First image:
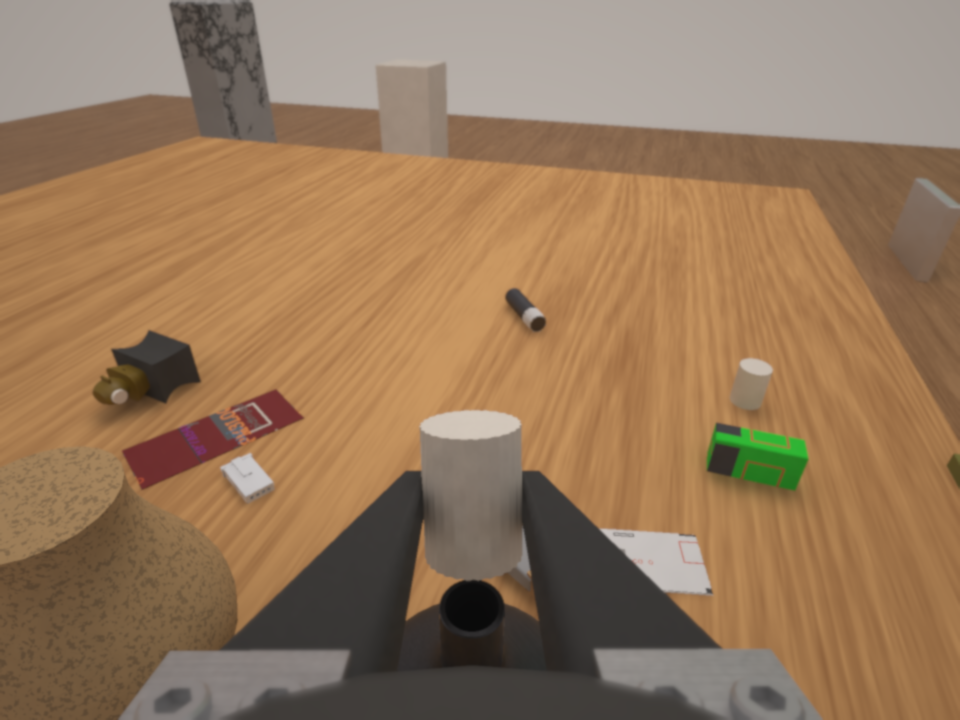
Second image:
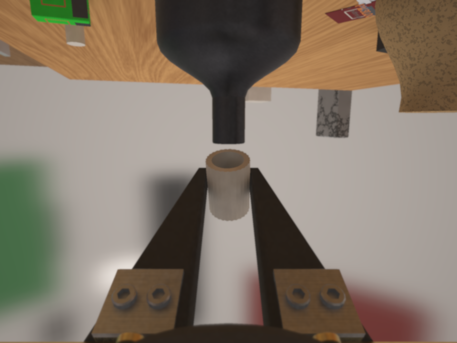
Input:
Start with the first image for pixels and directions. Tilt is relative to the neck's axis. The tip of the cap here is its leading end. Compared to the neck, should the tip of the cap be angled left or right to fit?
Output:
Left.
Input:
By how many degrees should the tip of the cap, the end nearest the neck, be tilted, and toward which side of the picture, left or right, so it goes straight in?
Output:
2° to the left
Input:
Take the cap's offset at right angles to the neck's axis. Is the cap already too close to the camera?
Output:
No
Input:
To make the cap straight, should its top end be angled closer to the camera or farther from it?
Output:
It should be angled closer to the camera.
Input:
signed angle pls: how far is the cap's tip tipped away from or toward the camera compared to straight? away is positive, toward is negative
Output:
-23°
